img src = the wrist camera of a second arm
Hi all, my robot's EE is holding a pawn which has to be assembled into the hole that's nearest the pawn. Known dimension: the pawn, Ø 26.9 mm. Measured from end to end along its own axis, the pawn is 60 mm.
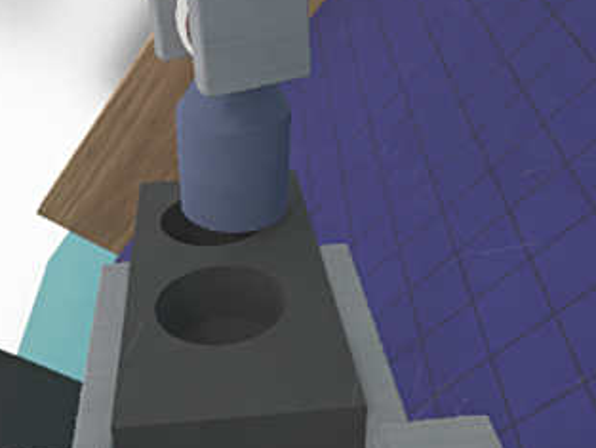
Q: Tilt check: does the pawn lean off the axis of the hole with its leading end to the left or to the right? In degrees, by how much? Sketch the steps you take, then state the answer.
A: Leading end at x=234, y=204
20 mm back along its center line: x=233, y=132
If it were straight, that would be at x=229, y=131
The difference has a component of 4.0 px to the right
At about 4.19 px/mm, that's 4.0 / 4.19 = 1.0 mm
Its back end leans asin(1.0 / 20) = 3° that way, so its leading end points to the left
Final answer: 3° left
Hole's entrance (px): x=214, y=217
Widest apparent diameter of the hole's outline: 108 px
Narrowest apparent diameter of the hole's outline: 54 px
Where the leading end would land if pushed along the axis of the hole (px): x=235, y=212
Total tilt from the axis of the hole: 4°
